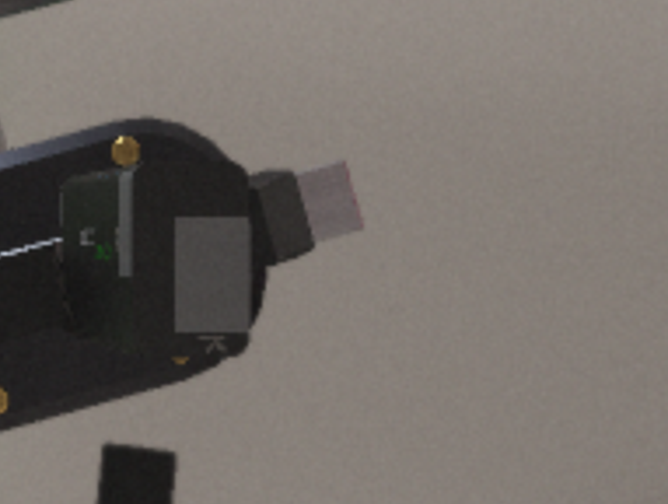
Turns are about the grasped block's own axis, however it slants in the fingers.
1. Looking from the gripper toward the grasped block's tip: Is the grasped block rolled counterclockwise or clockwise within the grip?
Counterclockwise
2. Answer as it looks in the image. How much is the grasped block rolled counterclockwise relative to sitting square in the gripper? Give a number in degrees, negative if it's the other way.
-15.1
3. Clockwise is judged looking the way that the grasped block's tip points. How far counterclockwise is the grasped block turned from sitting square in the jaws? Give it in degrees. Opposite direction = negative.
15.1
